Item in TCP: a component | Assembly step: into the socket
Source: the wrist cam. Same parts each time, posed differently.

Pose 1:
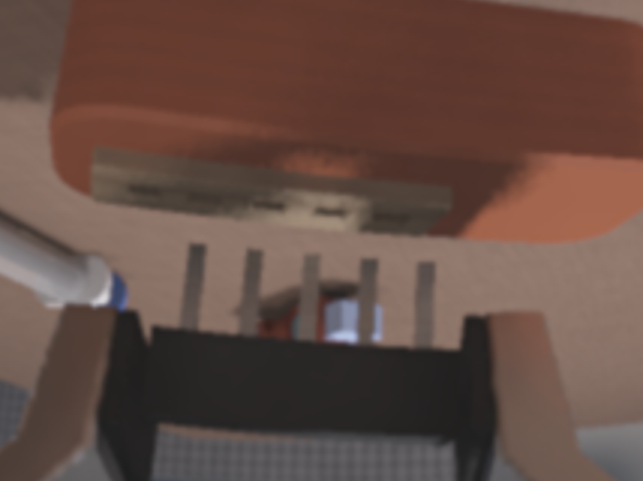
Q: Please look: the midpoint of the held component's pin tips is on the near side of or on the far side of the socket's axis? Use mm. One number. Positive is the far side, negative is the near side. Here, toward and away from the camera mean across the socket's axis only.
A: 13.7

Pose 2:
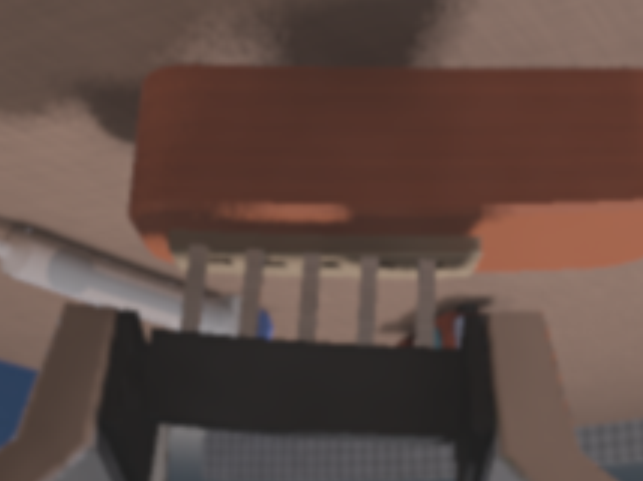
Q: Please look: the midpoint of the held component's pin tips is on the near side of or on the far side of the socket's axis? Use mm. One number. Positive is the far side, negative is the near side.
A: -9.4

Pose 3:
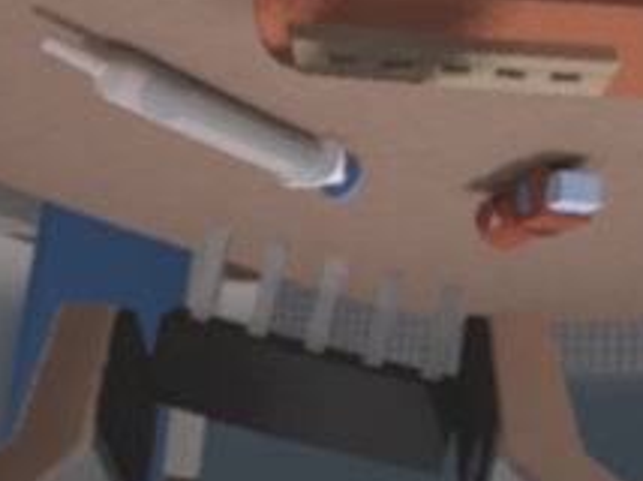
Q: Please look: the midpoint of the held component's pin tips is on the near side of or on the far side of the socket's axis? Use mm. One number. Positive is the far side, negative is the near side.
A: 0.8

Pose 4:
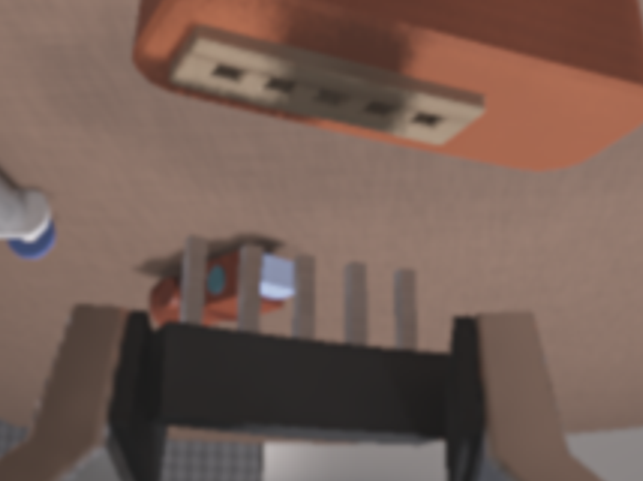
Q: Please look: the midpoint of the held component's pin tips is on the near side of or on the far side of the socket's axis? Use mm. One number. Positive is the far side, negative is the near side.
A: 6.5

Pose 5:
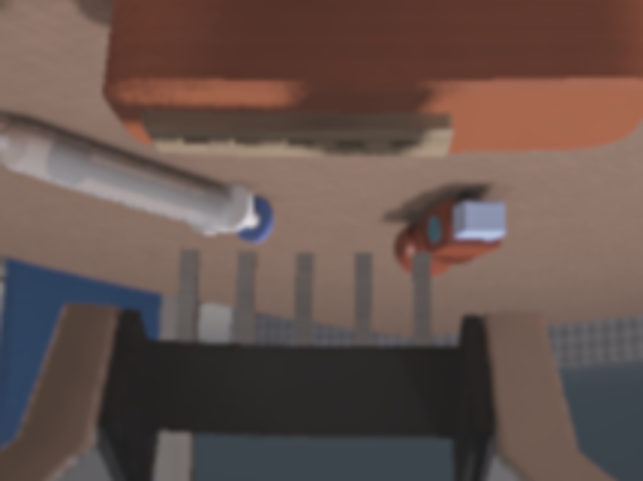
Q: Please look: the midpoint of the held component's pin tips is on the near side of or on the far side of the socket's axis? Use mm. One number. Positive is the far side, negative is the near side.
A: -7.2

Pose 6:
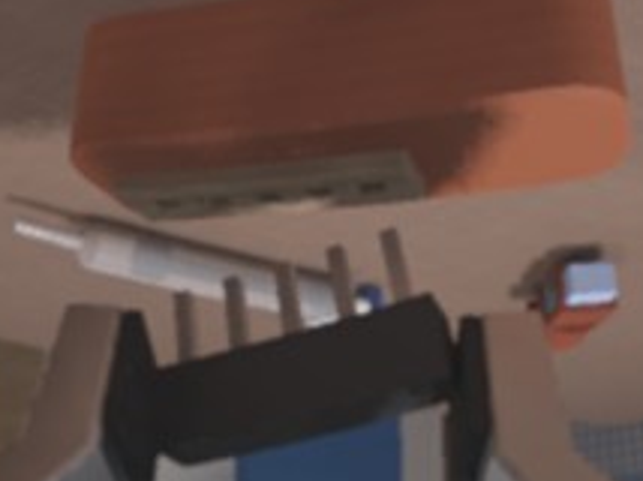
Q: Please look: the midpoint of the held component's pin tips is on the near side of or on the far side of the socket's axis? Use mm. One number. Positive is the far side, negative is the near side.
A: -1.1
